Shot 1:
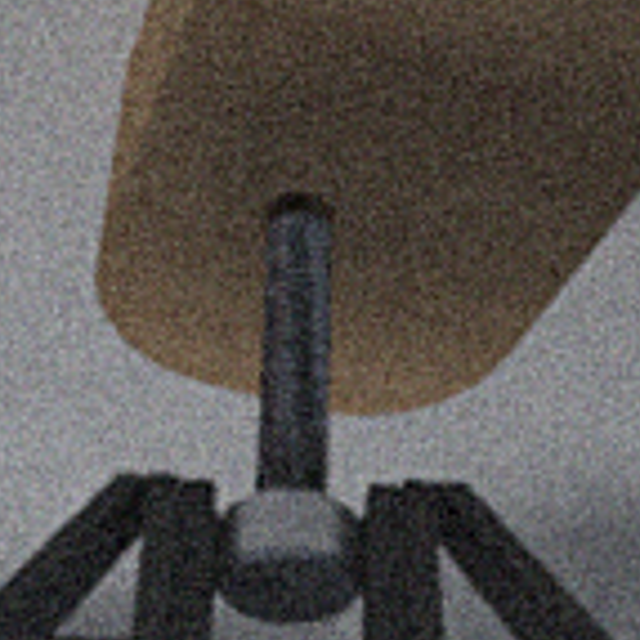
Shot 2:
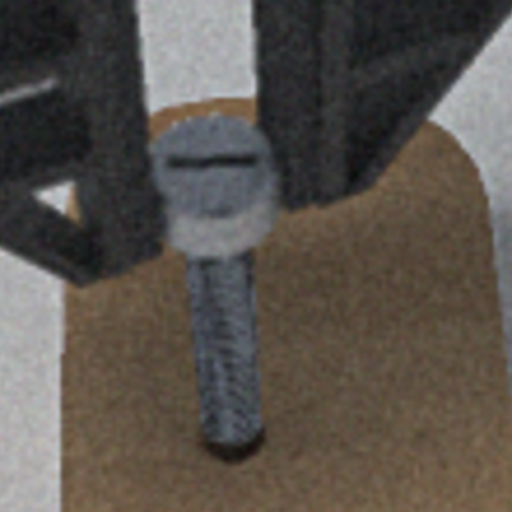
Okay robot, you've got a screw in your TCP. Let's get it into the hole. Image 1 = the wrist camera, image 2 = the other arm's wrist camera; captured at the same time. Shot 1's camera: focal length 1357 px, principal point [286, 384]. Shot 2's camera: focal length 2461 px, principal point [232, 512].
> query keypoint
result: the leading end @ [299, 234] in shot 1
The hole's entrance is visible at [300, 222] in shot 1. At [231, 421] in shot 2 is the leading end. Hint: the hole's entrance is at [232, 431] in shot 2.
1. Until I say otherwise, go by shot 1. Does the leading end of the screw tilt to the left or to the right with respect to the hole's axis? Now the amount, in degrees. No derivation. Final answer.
0 degrees

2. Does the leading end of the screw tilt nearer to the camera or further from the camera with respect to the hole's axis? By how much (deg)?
0 degrees

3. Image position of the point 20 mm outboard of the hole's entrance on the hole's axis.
[292, 491]

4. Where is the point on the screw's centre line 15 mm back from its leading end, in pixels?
[293, 431]

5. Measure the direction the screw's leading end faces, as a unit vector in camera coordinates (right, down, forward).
[0.03, -0.78, 0.62]

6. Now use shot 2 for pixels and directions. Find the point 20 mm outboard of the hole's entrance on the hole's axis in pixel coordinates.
[218, 232]

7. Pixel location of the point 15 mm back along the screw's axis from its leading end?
[220, 274]

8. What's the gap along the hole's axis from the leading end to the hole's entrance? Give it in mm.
1.1 mm

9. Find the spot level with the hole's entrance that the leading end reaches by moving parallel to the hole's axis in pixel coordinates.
[232, 430]

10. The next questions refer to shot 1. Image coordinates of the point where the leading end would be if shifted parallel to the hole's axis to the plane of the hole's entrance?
[300, 221]
